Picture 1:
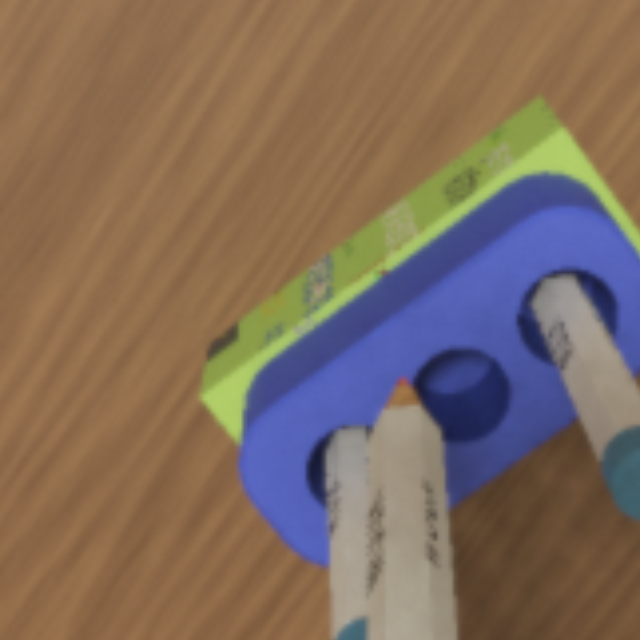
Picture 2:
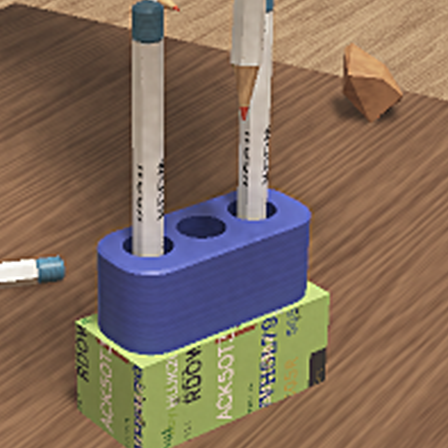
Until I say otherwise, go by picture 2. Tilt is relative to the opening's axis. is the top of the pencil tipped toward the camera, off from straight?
no
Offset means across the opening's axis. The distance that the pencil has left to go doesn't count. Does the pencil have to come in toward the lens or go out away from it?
out
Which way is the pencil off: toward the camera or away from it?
Toward the camera, 13.4 mm.
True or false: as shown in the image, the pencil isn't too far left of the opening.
True
